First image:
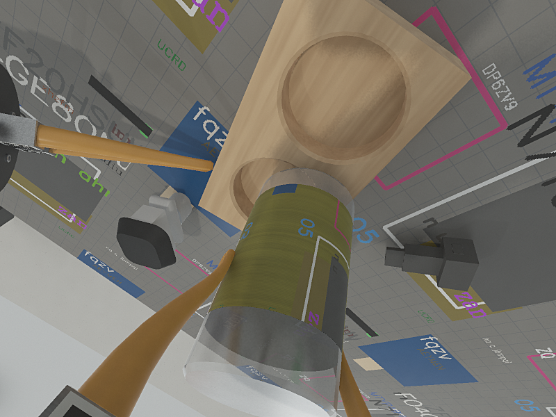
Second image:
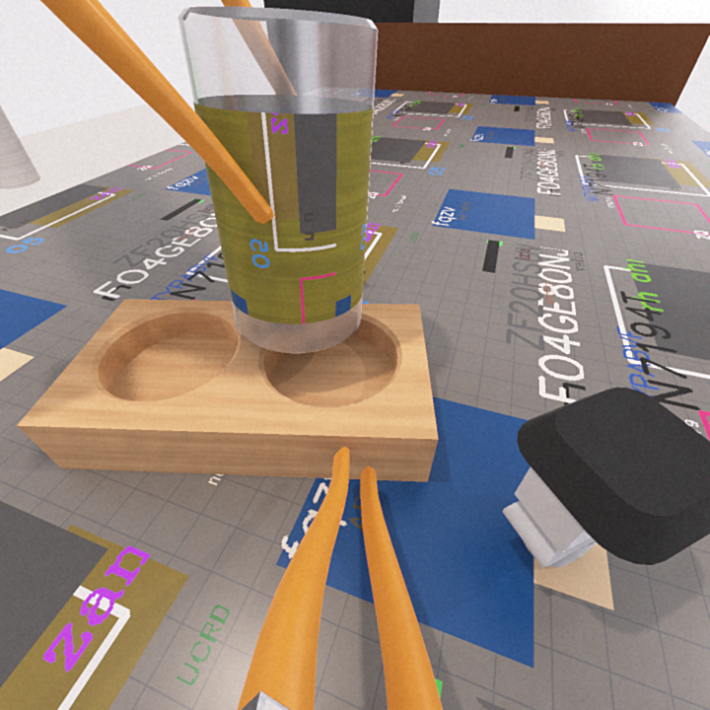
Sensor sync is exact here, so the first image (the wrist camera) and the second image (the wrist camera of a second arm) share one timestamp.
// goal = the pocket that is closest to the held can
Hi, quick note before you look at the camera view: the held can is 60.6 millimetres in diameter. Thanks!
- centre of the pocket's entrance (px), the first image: x=274, y=201
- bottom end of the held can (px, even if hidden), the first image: x=306, y=204
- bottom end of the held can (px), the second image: x=299, y=317
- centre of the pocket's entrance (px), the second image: x=330, y=351
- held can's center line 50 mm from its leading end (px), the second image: x=293, y=215
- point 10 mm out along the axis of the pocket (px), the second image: x=329, y=335
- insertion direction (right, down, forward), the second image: [0.01, 0.73, 0.68]
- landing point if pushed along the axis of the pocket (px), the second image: x=301, y=328
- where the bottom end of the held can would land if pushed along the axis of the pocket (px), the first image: x=308, y=199
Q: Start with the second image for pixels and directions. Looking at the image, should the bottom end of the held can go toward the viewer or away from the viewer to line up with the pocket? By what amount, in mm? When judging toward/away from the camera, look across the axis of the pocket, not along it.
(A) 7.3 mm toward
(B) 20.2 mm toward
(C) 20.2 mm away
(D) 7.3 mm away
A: B
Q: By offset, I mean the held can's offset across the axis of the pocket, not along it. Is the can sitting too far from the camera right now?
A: Yes
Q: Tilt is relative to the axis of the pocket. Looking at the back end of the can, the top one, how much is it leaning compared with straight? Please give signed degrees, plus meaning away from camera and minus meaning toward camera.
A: +4°
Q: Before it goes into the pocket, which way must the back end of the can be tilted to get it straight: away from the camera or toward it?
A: The back end must be tilted 4° toward the camera.
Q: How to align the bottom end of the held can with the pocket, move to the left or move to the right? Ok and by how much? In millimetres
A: right, 13.1 mm
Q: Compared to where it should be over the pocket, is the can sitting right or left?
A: left
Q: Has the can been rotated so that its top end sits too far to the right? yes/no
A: yes
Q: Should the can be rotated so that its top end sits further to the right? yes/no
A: no
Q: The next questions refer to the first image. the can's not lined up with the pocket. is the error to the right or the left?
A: to the right
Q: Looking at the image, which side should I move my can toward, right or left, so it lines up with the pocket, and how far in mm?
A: Left, 20.0 mm
